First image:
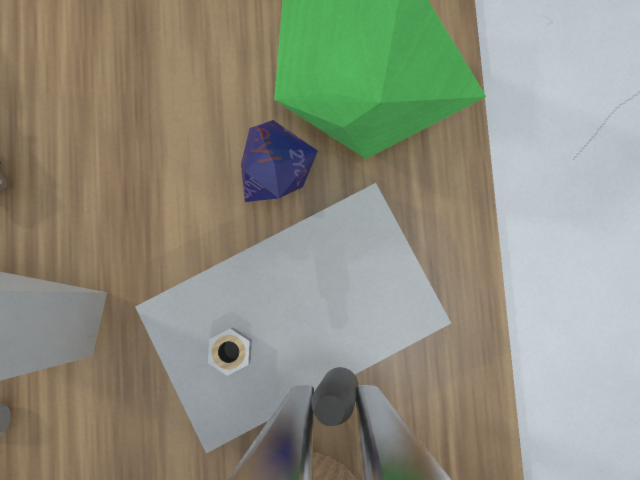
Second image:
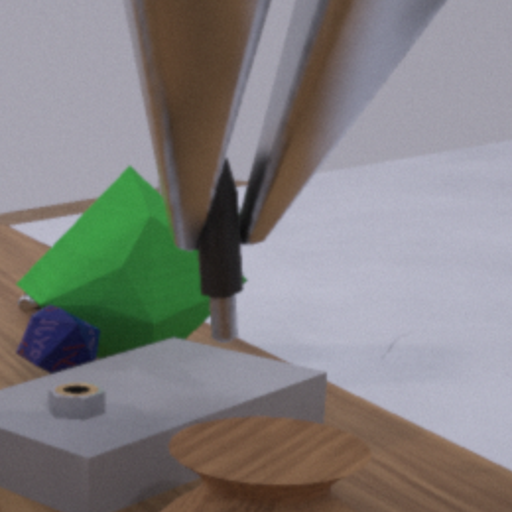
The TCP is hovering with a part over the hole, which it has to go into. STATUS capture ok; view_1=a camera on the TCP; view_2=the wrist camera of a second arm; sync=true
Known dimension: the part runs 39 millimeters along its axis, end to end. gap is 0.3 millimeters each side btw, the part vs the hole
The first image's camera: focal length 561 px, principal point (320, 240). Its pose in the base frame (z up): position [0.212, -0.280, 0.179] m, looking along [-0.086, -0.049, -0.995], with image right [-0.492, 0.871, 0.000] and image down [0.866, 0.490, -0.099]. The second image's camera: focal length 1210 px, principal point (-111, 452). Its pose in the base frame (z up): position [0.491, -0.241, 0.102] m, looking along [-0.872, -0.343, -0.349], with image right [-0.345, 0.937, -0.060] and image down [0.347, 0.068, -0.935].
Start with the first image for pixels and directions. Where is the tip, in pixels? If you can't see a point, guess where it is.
(343, 378)

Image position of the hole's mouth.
(228, 352)

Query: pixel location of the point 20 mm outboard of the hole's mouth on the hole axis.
(215, 360)

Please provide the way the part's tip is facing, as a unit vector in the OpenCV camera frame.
[0.11, 0.08, 0.99]

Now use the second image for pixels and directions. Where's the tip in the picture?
(225, 339)

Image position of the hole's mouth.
(76, 389)

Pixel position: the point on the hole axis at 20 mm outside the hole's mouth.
(76, 301)

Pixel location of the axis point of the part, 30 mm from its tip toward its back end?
(216, 203)

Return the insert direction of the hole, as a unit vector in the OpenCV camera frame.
[0.06, 0.94, 0.35]

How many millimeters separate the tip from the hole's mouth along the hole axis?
9.7 mm

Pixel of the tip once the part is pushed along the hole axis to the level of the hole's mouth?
(223, 382)

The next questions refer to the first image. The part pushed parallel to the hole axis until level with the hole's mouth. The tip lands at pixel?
(342, 373)

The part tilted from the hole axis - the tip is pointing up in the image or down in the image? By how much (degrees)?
Up, 0.8°

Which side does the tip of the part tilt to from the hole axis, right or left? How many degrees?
Right, 6.4°

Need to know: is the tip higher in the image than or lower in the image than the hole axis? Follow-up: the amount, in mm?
Lower, 5.9 mm
